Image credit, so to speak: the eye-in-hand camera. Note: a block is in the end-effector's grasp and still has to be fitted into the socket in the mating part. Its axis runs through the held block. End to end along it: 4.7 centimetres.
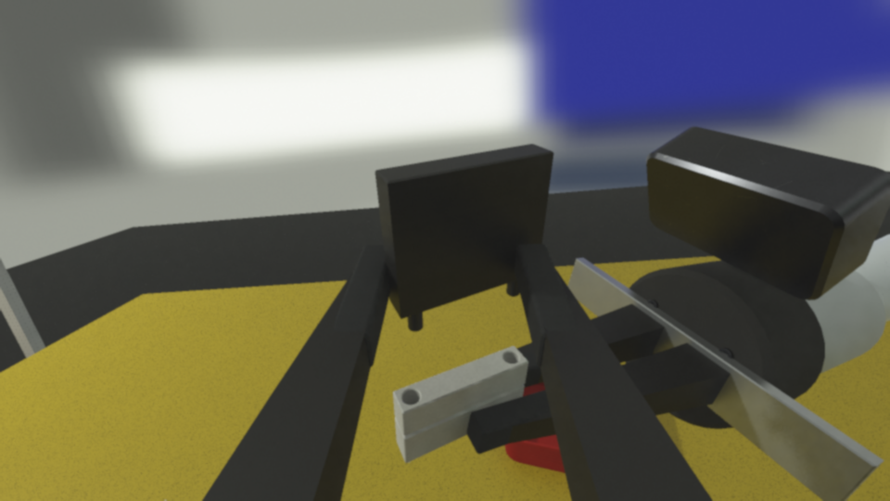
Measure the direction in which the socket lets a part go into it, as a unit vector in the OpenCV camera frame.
[-0.02, 0.88, 0.48]
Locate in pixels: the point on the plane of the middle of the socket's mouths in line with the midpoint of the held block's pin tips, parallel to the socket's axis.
(465, 347)
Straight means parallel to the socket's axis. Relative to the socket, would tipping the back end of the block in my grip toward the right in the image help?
Yes
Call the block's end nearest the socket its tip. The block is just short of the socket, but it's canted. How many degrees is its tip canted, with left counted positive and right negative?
-1.6°
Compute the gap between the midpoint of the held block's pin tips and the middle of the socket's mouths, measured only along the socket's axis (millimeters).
15.3
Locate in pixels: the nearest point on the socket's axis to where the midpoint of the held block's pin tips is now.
(466, 336)
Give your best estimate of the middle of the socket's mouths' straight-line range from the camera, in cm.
11.9 cm
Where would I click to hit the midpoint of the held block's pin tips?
(467, 309)
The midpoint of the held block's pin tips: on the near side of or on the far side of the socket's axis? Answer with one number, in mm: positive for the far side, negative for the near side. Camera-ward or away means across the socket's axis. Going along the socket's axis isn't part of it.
11.7
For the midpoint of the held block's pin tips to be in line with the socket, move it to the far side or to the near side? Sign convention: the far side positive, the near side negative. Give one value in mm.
-11.7
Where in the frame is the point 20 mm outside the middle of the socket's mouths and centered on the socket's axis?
(467, 323)
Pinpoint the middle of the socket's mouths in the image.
(464, 375)
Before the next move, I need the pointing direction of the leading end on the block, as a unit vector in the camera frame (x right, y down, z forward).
[0.01, 0.86, 0.51]
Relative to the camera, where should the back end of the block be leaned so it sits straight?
Away from the camera
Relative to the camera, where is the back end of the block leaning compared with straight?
Toward the camera
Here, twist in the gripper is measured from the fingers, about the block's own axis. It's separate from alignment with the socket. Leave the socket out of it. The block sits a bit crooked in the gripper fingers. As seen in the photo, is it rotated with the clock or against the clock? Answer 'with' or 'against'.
against
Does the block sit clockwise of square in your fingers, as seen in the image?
No
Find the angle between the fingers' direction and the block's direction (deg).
90.0
